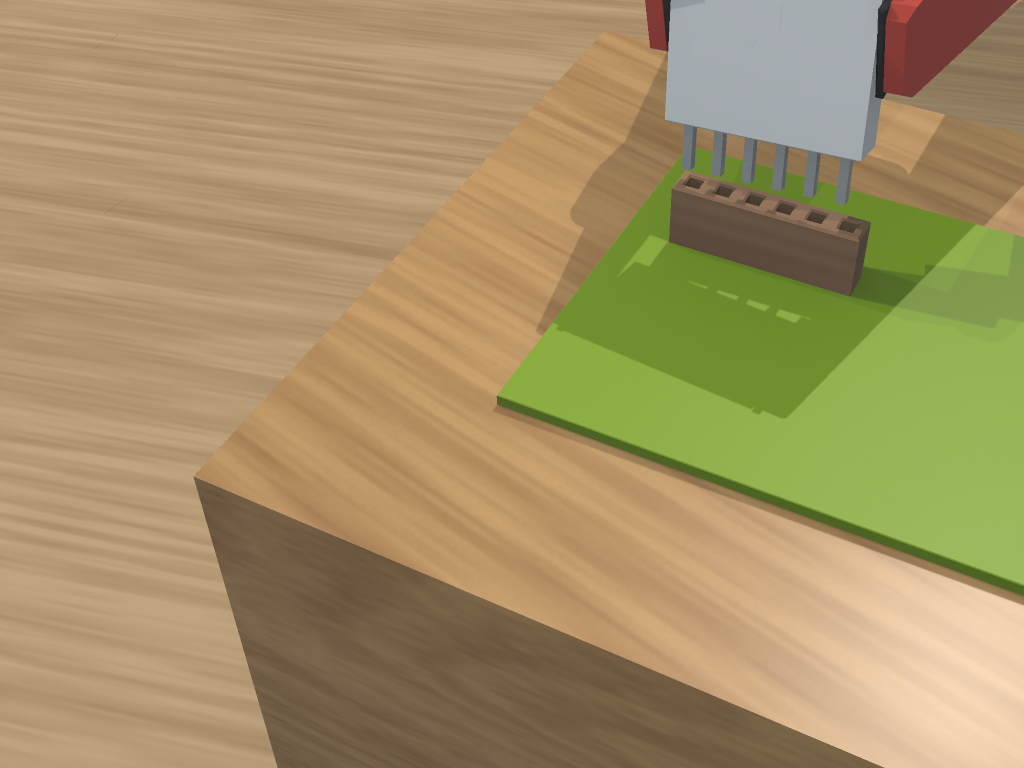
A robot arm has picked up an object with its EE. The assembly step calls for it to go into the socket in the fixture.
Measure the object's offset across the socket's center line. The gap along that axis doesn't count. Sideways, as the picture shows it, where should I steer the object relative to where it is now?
Further right

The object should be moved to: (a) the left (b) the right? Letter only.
b

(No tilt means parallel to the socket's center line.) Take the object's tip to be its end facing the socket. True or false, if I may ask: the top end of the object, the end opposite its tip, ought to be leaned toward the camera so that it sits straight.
True

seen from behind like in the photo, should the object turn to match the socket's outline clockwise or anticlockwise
anticlockwise

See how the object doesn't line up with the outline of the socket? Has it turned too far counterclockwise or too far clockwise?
clockwise
